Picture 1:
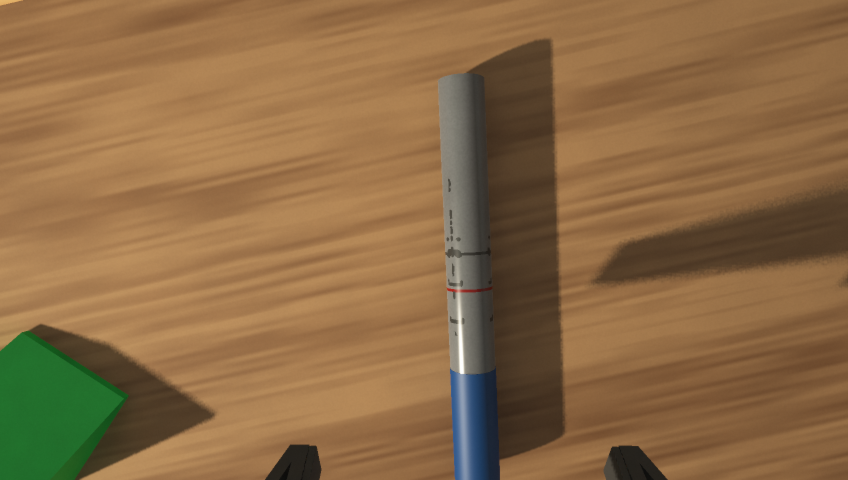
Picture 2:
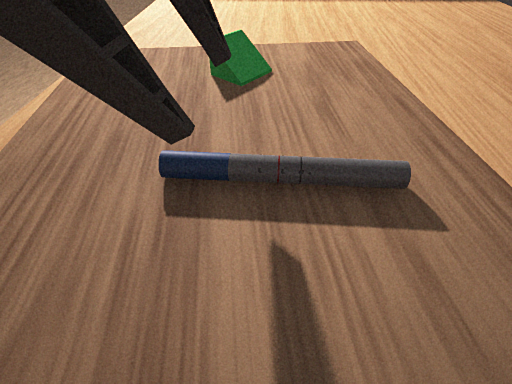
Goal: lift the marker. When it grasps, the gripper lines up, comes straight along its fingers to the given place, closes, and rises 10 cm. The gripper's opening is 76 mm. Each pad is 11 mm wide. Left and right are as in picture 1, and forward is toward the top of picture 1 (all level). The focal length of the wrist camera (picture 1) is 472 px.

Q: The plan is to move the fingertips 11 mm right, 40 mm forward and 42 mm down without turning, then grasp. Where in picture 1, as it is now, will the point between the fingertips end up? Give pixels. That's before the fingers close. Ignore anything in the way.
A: [486, 283]

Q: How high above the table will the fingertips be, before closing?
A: 9 mm

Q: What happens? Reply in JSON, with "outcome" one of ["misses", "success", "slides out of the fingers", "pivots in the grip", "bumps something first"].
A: {"outcome": "success"}
